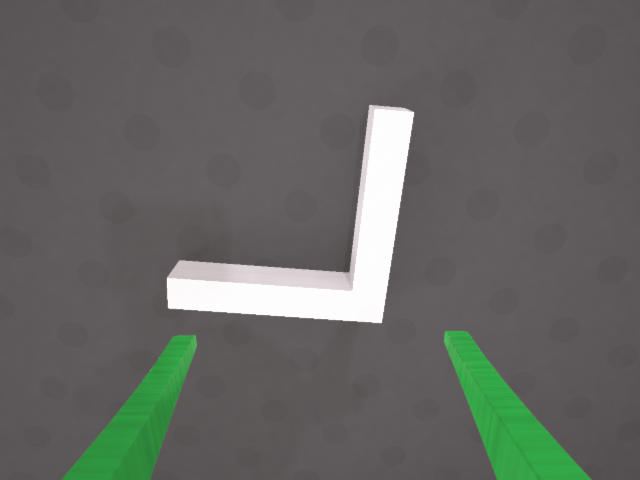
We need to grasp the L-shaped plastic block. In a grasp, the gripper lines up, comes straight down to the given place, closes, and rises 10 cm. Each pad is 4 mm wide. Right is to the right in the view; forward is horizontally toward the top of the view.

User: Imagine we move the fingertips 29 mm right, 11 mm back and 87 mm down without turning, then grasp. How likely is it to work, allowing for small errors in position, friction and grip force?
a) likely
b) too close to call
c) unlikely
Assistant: a

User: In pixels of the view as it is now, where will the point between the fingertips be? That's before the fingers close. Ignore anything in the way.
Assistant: [380, 254]

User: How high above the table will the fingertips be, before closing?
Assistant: 17 mm
